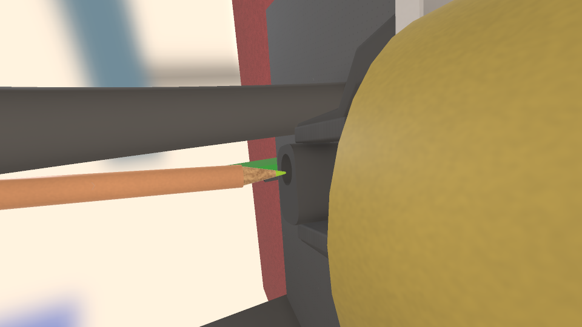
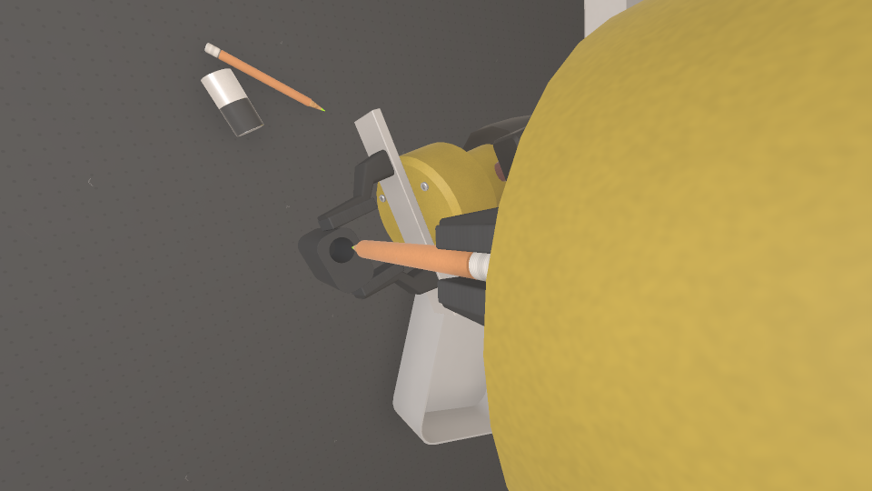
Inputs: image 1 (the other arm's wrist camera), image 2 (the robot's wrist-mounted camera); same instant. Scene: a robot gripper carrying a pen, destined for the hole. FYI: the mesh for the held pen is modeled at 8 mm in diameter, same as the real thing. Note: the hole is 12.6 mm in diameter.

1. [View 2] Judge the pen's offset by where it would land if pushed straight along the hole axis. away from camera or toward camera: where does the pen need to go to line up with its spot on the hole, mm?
toward camera, 4.3 mm
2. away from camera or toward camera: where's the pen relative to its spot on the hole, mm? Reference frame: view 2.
away from camera, 4.3 mm
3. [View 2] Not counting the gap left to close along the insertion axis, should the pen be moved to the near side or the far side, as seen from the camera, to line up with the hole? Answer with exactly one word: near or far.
near
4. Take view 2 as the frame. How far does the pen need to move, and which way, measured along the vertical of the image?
2.0 mm toward the bottom
